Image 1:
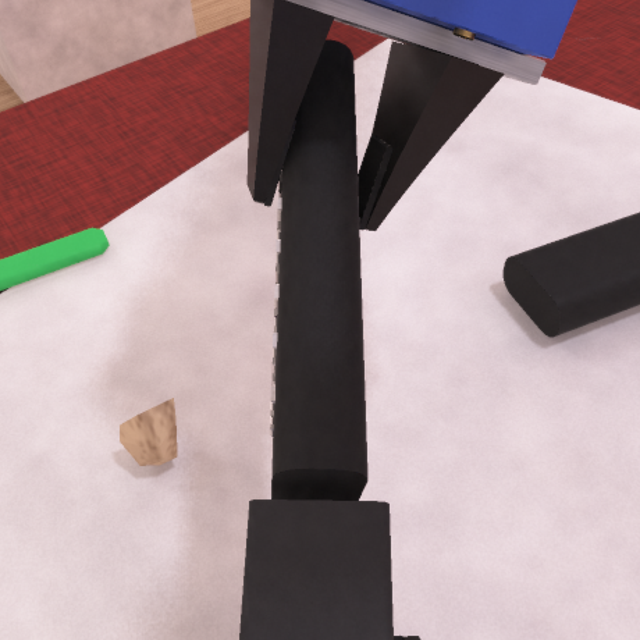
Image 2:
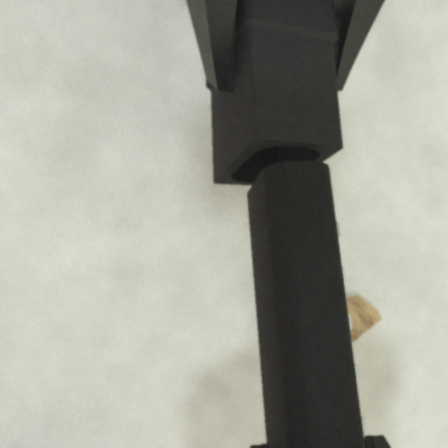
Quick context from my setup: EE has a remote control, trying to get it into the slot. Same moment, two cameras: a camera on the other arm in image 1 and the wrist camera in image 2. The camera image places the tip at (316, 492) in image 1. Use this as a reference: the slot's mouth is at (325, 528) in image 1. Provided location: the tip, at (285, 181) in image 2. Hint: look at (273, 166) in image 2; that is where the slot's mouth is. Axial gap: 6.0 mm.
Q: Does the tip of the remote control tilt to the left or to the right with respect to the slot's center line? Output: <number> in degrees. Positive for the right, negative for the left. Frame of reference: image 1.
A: 1
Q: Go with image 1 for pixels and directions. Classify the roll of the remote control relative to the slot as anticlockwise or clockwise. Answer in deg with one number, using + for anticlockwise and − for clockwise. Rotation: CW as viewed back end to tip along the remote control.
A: 8
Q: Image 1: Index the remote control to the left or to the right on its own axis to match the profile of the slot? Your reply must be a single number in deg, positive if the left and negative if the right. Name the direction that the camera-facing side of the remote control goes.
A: 8
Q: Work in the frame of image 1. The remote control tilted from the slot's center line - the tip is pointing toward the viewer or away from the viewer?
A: away
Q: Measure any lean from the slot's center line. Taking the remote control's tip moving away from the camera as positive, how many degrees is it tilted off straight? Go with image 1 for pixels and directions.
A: 2°
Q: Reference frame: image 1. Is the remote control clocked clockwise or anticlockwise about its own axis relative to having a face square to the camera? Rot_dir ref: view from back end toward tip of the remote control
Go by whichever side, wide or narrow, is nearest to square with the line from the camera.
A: anticlockwise
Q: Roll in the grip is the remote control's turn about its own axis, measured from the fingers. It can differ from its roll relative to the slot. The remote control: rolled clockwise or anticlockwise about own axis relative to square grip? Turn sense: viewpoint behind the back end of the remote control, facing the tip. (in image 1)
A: clockwise
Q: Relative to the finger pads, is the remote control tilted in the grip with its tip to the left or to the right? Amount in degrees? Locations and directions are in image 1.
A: right, 2 degrees
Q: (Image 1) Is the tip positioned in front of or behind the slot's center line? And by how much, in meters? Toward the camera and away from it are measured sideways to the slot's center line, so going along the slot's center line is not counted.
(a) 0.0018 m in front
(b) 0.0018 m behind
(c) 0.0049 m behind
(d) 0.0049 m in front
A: d
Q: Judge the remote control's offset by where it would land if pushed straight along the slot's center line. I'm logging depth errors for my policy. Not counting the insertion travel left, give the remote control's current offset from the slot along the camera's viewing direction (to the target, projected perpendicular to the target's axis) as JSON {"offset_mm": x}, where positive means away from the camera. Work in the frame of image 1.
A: {"offset_mm": -4.9}
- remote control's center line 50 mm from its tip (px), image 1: (317, 282)
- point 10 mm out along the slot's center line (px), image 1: (326, 480)
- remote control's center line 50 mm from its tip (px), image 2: (304, 364)
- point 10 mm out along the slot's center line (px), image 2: (275, 199)
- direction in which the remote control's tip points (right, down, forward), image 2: [-0.11, -0.95, 0.29]
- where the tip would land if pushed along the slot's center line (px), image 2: (284, 161)
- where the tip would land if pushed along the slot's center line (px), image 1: (316, 522)
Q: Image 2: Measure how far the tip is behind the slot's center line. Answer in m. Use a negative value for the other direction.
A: -0.0040
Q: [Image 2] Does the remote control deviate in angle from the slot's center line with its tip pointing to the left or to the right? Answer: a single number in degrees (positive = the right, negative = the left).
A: -2
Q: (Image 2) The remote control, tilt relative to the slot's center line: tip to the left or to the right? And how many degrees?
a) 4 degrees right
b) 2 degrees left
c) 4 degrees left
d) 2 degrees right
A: b
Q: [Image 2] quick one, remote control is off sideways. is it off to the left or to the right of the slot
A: to the right
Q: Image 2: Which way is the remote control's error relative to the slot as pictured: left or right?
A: Right
